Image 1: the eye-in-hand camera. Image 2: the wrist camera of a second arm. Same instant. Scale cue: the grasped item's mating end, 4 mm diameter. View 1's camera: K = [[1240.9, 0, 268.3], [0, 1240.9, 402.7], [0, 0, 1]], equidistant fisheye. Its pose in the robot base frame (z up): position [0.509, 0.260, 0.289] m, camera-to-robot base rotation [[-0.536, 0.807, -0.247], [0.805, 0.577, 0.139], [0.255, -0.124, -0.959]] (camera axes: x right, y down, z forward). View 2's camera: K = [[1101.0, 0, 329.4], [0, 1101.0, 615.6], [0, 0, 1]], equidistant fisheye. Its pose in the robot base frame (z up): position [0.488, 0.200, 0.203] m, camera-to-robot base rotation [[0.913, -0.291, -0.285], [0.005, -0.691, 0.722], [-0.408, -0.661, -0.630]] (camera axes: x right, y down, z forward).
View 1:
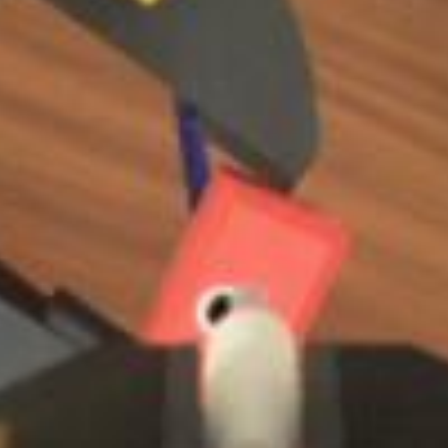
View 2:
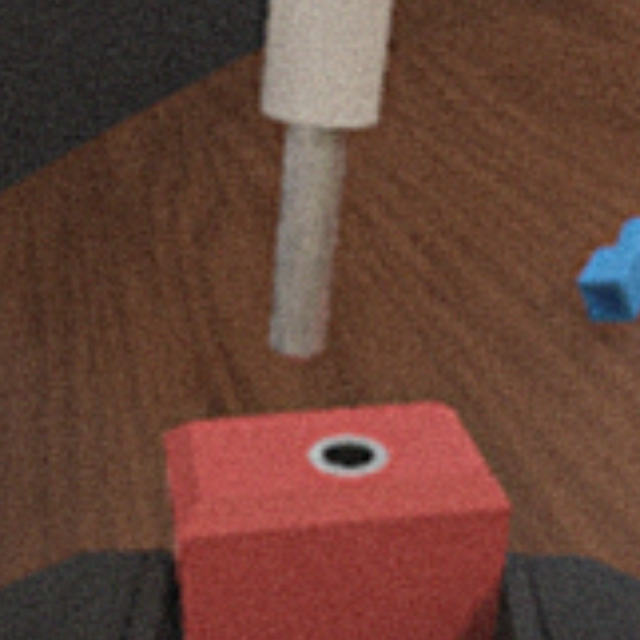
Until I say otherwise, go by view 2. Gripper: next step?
Swing the grasped item's rear end 5.1 deg left, pivoting on its tip. Shift the grasped item 4 mm right. Then push it straight in.
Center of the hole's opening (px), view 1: (224, 312)
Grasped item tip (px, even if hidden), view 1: (250, 298)
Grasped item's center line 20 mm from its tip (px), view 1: (251, 356)
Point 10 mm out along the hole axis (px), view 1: (229, 332)
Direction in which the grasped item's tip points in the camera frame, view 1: [-0.02, -0.34, 0.94]
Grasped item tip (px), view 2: (295, 351)
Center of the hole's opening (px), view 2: (348, 455)
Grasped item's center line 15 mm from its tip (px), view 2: (315, 155)
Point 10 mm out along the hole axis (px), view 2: (350, 337)
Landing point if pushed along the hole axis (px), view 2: (296, 456)
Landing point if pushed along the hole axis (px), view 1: (244, 282)
